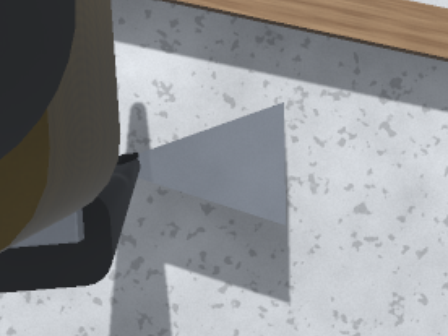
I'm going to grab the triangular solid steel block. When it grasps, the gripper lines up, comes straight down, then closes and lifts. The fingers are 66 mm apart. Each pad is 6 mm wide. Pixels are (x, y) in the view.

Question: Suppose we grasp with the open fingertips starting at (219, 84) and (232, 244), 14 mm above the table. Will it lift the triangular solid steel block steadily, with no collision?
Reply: Yes
